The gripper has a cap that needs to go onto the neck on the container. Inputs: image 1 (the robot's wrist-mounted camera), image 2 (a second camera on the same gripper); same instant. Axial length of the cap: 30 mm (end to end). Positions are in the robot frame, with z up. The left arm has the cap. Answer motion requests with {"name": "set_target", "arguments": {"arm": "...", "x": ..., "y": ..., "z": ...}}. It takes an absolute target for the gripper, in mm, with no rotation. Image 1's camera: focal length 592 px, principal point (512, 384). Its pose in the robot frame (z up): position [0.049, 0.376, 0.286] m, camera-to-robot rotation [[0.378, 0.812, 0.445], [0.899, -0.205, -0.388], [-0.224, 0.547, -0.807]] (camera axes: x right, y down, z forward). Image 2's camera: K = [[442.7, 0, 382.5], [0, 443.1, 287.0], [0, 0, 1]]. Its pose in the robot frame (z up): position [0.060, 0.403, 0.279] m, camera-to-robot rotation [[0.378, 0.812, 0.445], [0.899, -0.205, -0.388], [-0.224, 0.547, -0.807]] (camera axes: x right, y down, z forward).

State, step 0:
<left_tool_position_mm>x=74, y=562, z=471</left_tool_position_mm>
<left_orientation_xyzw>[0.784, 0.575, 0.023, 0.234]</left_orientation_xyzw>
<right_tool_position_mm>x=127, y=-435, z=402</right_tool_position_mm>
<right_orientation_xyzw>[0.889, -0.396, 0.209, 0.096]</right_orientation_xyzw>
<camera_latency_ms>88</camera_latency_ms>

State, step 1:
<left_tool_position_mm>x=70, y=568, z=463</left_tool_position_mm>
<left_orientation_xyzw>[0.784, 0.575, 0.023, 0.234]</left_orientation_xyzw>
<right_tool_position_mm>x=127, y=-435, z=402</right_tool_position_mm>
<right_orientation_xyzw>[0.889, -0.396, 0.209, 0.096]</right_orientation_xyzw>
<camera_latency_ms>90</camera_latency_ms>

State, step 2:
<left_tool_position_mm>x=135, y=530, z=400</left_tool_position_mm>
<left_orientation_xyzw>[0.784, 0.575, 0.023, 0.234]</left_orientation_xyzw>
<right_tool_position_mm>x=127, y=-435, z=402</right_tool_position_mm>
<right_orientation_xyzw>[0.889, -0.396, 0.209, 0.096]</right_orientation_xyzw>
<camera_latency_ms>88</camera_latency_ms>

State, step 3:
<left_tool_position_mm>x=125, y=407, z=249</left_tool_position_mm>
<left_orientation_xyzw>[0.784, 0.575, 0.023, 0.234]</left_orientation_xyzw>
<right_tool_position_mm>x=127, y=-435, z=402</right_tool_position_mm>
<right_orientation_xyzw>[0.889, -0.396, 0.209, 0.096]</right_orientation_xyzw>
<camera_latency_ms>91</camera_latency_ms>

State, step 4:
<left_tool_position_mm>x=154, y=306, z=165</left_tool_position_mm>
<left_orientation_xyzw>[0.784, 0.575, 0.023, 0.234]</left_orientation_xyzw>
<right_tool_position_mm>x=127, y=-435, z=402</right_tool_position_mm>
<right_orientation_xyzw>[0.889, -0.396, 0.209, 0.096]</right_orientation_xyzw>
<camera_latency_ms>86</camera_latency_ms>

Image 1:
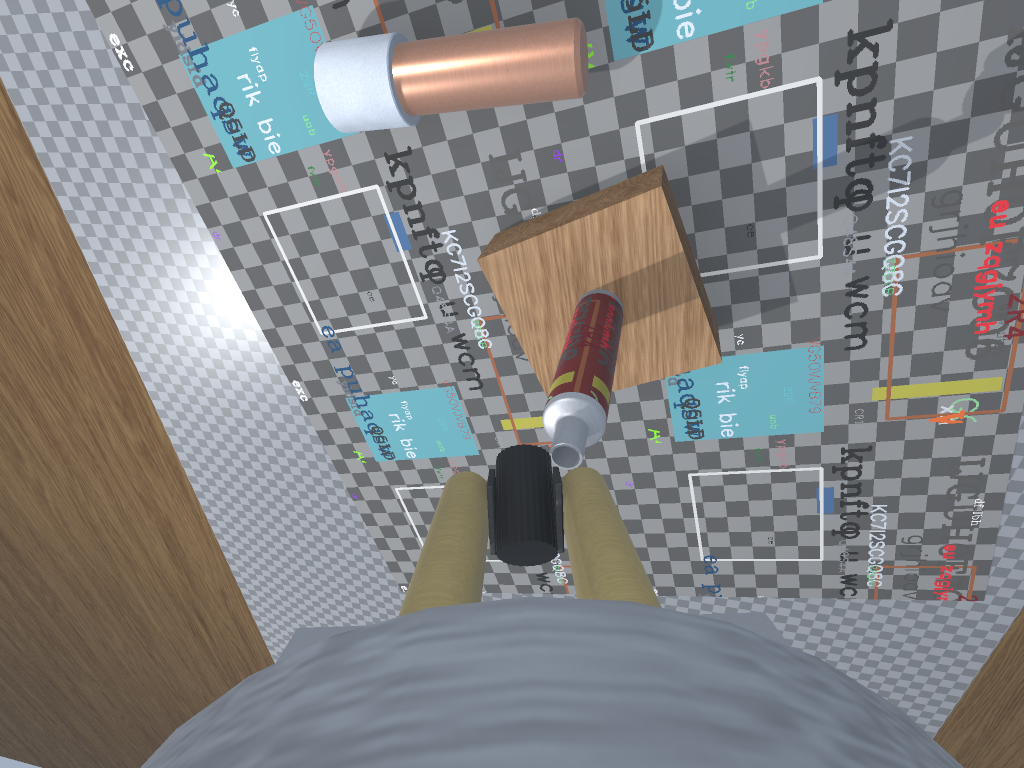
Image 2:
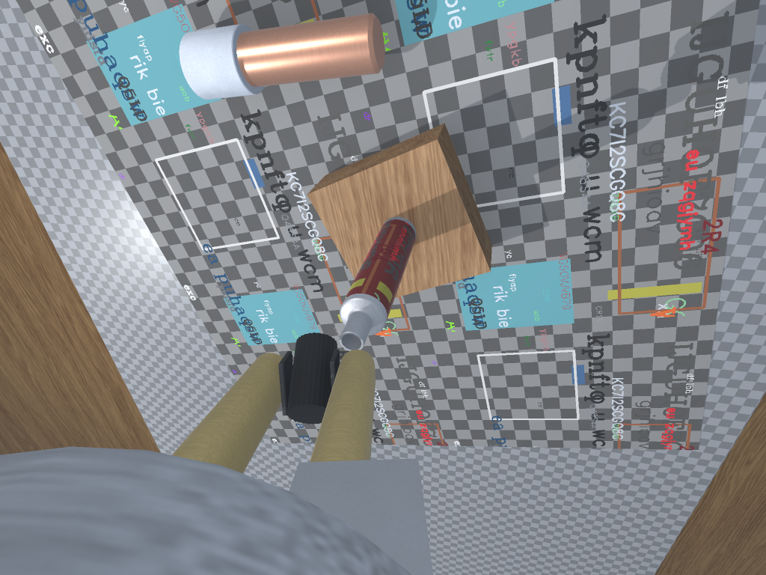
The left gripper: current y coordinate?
306
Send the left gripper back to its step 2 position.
{"name": "set_target", "arguments": {"arm": "left", "x": 135, "y": 530, "z": 400}}
